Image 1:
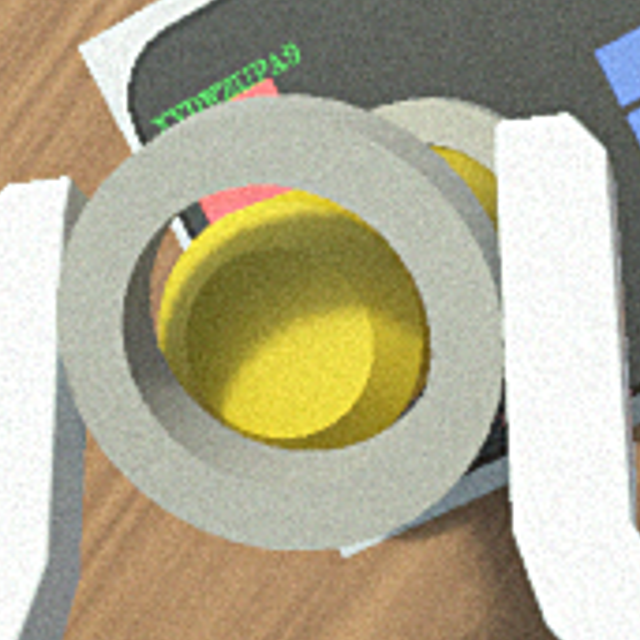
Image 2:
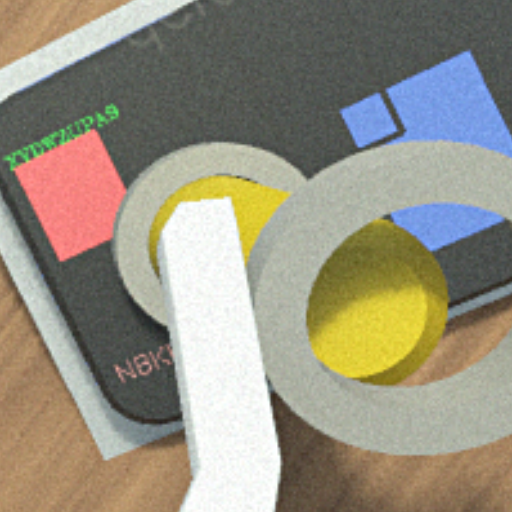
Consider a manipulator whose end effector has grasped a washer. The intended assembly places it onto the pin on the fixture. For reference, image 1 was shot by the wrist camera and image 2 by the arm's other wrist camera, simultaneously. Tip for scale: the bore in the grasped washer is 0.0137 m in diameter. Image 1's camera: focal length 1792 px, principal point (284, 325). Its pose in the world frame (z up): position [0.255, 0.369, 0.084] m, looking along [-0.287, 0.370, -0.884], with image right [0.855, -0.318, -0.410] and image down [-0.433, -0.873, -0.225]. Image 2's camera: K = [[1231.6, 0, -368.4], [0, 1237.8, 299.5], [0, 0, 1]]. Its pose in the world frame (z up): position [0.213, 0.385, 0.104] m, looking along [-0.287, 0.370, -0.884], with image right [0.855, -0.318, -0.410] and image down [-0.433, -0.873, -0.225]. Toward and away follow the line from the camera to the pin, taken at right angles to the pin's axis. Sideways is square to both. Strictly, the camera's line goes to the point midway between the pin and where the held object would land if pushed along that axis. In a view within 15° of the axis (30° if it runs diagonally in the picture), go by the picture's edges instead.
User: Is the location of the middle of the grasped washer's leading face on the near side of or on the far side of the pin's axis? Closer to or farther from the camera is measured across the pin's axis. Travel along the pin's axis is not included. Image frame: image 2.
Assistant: Far side
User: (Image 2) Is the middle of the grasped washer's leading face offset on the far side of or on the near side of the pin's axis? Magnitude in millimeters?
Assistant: Far side, 1 mm
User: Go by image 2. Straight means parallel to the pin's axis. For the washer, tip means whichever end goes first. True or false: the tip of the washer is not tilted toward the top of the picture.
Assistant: False
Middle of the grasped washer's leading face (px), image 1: (295, 310)
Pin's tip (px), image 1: (278, 343)
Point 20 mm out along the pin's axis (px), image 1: (145, 435)
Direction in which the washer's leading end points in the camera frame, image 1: [0.24, -0.32, 0.92]
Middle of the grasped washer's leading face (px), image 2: (405, 289)
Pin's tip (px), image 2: (351, 312)
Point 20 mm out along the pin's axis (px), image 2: (471, 375)
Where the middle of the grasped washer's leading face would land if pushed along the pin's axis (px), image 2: (384, 280)
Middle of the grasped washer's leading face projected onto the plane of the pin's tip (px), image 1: (315, 298)
